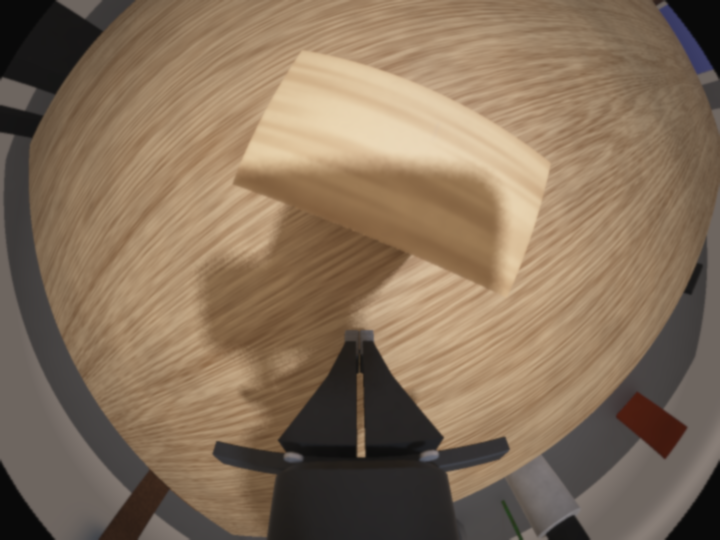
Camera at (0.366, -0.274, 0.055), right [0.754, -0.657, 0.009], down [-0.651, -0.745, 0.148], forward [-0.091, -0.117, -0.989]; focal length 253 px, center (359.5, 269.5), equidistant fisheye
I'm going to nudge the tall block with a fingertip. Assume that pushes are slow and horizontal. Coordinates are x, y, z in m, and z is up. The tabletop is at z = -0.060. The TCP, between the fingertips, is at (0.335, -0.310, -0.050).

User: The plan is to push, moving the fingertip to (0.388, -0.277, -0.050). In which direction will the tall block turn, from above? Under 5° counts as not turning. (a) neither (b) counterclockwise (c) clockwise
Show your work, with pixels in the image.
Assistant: The push goes from (359, 339) to (401, 202).
In the image, it goes mostly up.
The center of mass is at (383, 195). Projected to the push's height, it's at (376, 205).
The push's line passes right of the center of mass.
Pushing up, right of the center of mass, turns it counterclockwise.
Answer: b

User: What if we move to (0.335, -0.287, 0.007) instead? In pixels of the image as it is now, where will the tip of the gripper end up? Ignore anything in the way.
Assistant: (292, 371)

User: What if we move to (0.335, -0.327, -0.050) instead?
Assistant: (382, 363)

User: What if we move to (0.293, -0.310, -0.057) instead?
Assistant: (298, 380)

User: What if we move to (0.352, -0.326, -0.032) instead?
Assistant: (418, 357)

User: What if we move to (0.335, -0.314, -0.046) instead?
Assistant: (364, 349)
